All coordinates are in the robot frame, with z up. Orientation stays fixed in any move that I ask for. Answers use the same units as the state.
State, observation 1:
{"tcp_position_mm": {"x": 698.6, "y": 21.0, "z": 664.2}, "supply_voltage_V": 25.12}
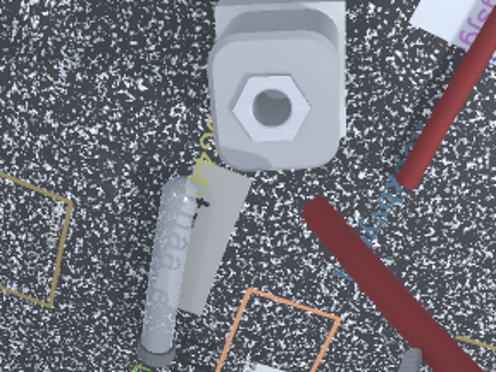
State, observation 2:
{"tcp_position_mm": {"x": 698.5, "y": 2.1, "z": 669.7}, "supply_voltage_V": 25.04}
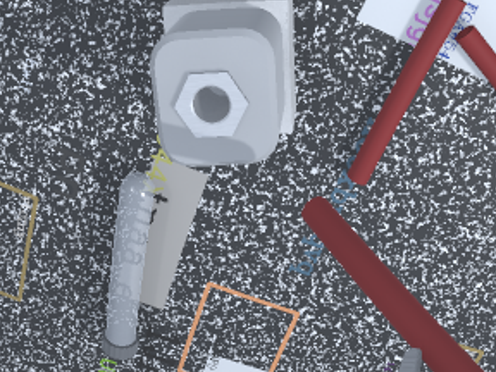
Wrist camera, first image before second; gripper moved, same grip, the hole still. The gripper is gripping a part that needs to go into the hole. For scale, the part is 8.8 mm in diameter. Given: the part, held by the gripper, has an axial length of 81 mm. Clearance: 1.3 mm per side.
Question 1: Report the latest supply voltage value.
25.04 V
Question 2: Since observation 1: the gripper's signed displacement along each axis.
{"x": -0.1, "y": -18.9, "z": 5.5}
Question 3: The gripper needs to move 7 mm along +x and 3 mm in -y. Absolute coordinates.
{"x": 705.5, "y": -0.9, "z": 669.7}
